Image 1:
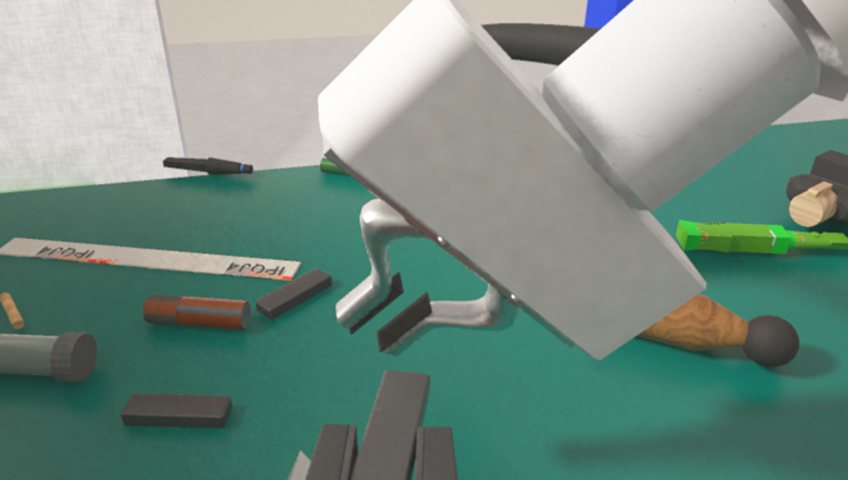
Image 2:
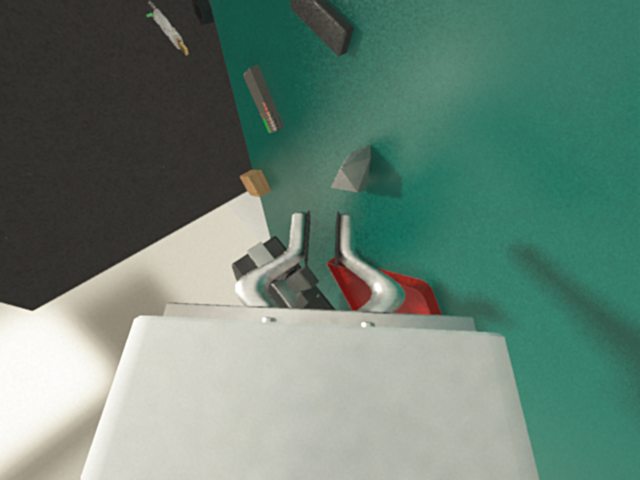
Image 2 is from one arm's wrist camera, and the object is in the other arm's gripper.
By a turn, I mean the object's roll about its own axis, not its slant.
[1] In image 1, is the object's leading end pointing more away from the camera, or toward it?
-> Away
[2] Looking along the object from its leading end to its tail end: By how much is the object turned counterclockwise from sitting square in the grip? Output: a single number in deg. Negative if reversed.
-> 0
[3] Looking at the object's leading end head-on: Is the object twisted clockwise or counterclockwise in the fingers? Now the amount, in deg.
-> 0 degrees
